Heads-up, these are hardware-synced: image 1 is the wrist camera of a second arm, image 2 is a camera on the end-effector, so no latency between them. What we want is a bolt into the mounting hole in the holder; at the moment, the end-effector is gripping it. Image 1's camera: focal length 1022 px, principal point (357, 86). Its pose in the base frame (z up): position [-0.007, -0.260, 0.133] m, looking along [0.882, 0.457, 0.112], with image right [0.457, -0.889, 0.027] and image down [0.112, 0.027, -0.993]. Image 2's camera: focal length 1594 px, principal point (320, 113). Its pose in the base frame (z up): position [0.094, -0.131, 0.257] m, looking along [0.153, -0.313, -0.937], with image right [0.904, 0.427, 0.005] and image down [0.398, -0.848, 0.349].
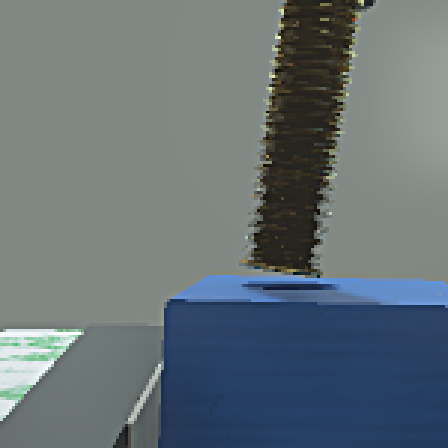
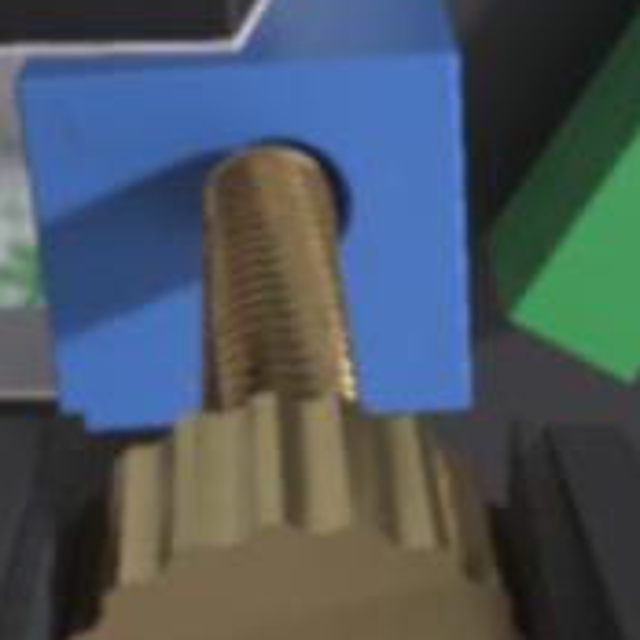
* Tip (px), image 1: (280, 271)
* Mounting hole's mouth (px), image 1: (291, 285)
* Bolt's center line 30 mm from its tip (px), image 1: (313, 59)
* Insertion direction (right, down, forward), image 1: [-0.03, 0.99, -0.11]
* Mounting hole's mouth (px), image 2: (277, 206)
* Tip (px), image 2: (266, 199)
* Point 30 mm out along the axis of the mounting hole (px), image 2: (269, 365)
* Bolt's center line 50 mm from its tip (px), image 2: (292, 592)
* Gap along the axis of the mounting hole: 2.0 mm
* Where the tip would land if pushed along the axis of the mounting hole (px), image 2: (267, 190)
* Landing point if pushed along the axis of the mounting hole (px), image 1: (279, 286)
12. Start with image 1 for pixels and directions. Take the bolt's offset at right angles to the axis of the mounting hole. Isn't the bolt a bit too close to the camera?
Yes
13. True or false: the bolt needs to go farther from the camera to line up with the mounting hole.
True
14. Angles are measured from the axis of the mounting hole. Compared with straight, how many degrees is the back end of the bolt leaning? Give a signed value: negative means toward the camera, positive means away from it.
+3°
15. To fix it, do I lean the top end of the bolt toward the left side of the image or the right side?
Left side
